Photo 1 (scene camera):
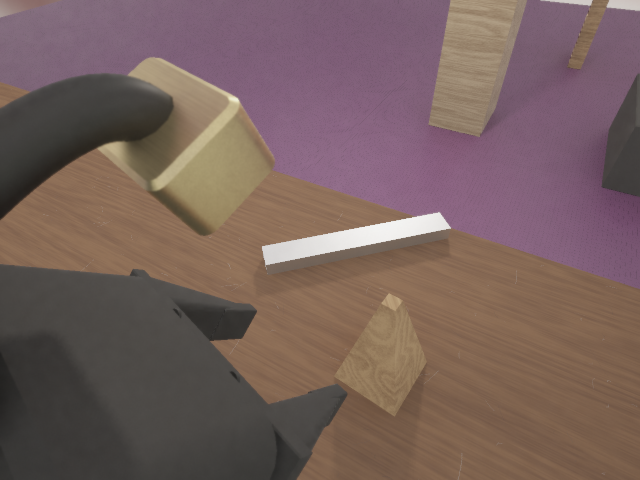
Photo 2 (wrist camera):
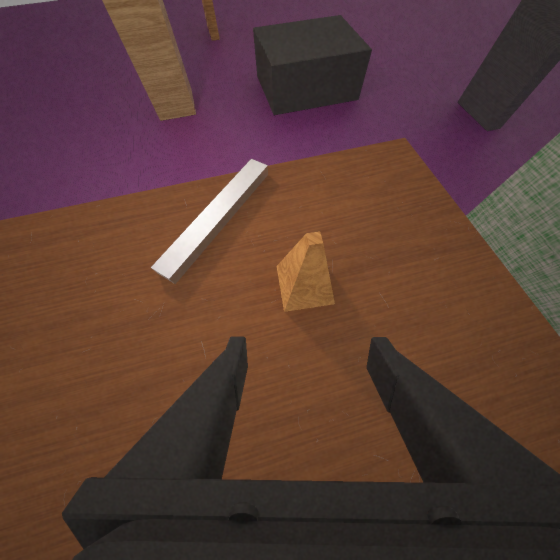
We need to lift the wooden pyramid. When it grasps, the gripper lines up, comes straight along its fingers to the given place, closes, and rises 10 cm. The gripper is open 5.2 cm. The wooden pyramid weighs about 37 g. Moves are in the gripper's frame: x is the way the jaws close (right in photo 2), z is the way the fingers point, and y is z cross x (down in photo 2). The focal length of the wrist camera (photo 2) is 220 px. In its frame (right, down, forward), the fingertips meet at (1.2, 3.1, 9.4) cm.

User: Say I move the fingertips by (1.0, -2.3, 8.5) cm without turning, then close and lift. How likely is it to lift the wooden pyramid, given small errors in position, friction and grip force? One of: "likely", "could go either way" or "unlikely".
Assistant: likely

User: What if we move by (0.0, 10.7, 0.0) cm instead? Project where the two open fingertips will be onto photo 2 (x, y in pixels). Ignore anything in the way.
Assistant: (257, 495) and (343, 497)

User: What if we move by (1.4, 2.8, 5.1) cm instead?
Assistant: (281, 335) and (356, 336)
